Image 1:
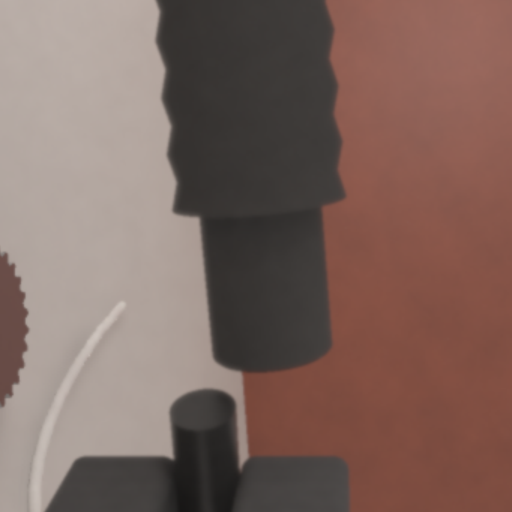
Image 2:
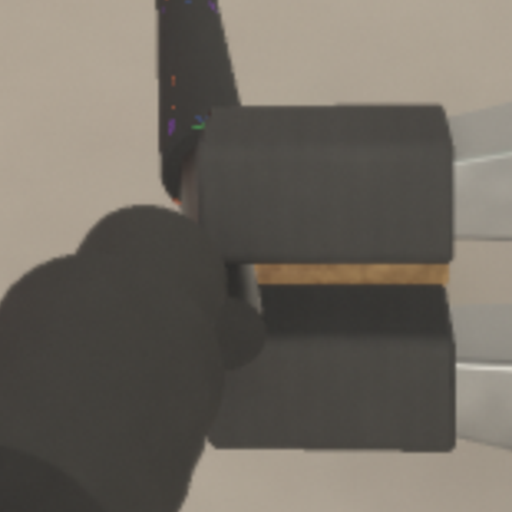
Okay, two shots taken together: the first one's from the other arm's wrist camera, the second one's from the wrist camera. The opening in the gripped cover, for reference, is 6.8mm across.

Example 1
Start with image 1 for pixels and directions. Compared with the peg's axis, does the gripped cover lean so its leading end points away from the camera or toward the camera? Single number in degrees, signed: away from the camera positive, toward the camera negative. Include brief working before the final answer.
If it were straight, the gripped cover would be seen about 57° from end-on
It's seen about 71° from end-on
Its back end leans 71 - 57 = 14° away from the camera, so its leading end points toward the camera
Answer: -14

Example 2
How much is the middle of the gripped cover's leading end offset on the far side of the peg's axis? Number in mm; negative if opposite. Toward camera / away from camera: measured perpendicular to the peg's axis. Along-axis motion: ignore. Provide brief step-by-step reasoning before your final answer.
Image 1: leading end at (273, 351), peg at (203, 408)
Image 2: leading end at (152, 274), peg at (227, 333)
Let g be the gap along the axis, d the offset away from image 1's camera, and s the offset to the right in image 1
s ≈ 7.1 mm
In image 1 it looks 4.6 mm out along the axis: 0.81 g + 0.59 d - 0.03 s = 4.6
In image 2 it looks -5.3 mm across the axis (right is positive): -1.0 d - 0.08 s = -5.3
Solving: g = 2.5 mm, d = 4.7 mm
Answer: +4.7
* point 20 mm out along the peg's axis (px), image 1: (188, 213)
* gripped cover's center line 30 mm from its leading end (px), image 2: (44, 477)
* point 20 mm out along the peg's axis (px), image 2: (240, 445)
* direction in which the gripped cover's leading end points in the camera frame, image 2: [0.25, -0.29, 0.92]
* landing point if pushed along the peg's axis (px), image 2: (152, 263)
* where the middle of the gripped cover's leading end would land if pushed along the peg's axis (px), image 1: (273, 372)

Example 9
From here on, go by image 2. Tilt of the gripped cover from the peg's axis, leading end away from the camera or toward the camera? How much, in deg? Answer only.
toward, 4 degrees
